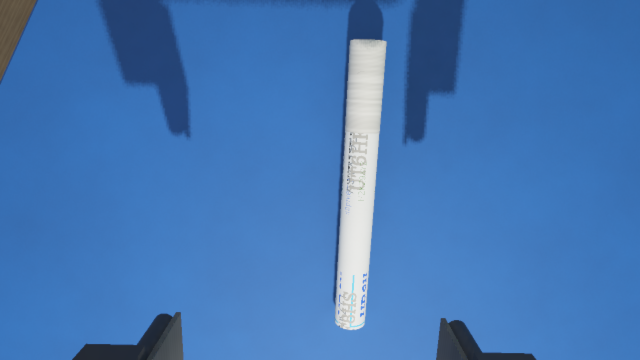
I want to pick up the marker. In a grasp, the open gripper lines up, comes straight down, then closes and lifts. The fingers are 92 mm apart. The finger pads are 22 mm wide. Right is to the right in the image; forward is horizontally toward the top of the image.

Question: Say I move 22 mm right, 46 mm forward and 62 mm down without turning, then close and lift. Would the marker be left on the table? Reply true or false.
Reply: false

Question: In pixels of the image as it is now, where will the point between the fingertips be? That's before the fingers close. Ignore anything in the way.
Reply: (358, 177)

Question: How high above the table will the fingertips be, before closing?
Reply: 6 mm

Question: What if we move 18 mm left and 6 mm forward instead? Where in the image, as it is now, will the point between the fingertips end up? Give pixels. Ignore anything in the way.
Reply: (261, 326)

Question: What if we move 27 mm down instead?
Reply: (311, 301)

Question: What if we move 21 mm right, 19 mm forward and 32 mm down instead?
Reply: (359, 253)

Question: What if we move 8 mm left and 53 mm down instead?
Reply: (295, 273)

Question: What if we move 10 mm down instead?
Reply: (311, 325)
